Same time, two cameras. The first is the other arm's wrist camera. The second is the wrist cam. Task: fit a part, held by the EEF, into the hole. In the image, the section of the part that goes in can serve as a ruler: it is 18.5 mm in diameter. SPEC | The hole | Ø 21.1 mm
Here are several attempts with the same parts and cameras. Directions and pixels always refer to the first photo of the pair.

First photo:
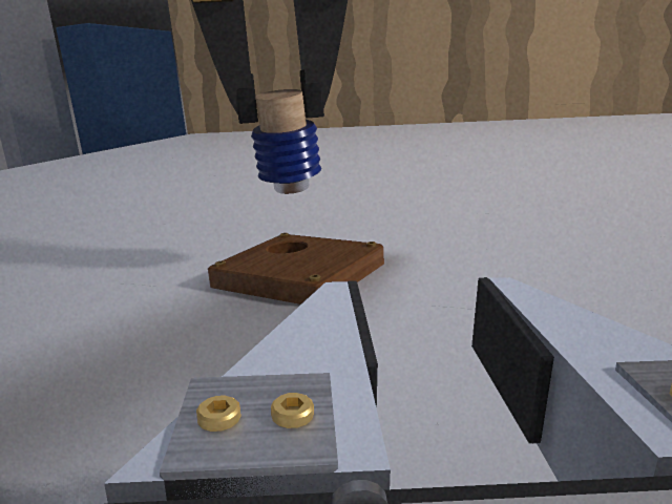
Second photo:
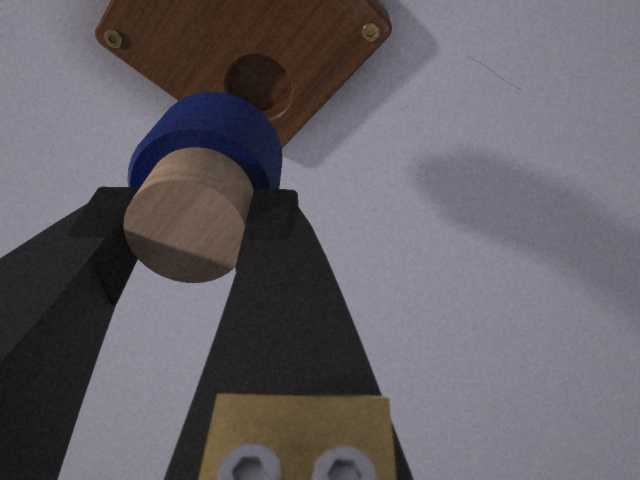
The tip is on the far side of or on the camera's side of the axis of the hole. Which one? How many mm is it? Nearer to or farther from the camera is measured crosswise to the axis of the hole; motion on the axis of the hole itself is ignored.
far side, 2.8 mm

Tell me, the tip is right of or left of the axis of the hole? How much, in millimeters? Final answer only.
right, 5.6 mm

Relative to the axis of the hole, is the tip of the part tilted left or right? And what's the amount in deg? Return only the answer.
right, 3°
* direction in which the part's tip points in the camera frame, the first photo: [0.10, 0.88, 0.46]

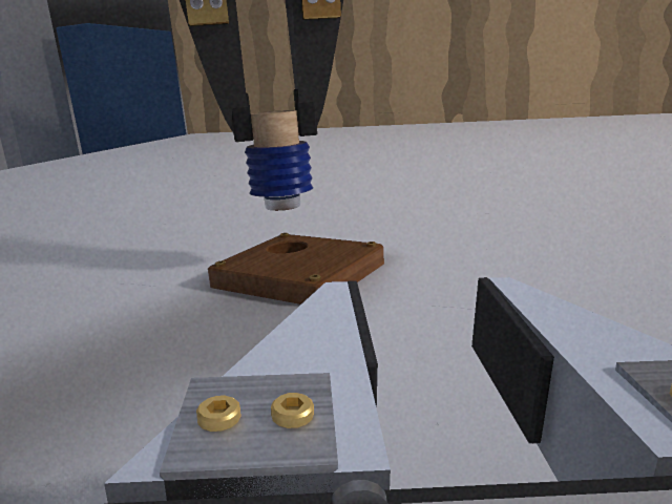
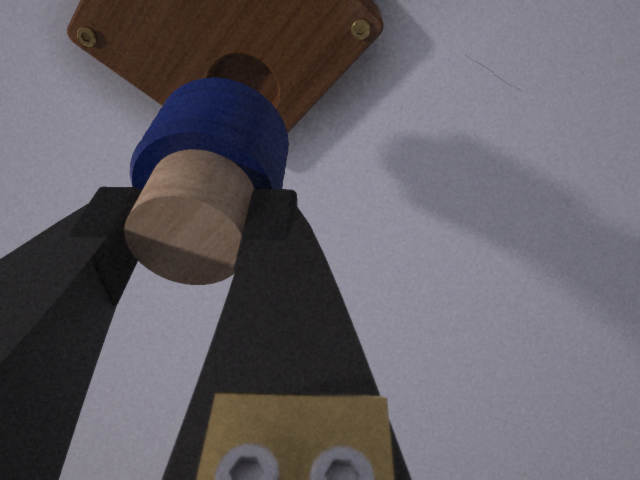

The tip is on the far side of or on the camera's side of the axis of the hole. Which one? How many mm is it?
0.0 mm

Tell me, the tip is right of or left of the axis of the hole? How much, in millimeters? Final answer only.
0.0 mm

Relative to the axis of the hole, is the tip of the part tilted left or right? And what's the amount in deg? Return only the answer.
0°
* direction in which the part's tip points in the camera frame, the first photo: [0.07, 0.95, 0.30]

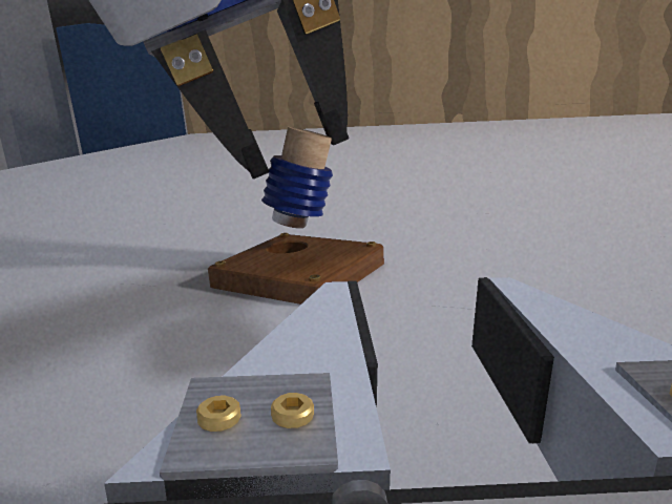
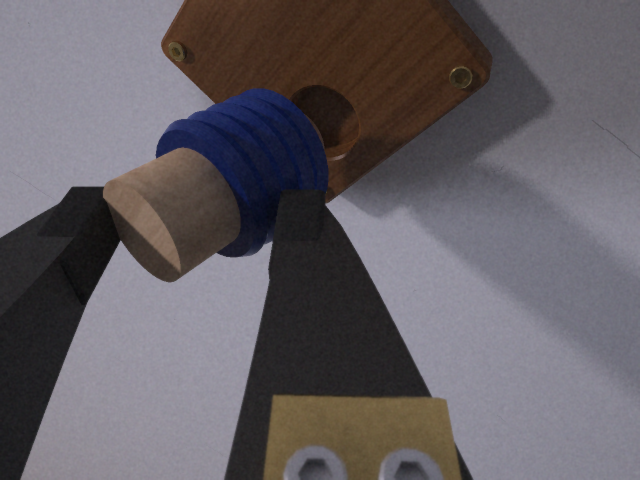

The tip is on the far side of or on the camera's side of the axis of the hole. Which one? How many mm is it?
camera's side, 0.8 mm

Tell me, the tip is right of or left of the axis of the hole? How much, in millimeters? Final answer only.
right, 2.1 mm

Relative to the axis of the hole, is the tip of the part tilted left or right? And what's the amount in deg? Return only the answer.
left, 18°
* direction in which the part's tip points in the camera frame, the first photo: [-0.24, 0.94, 0.26]
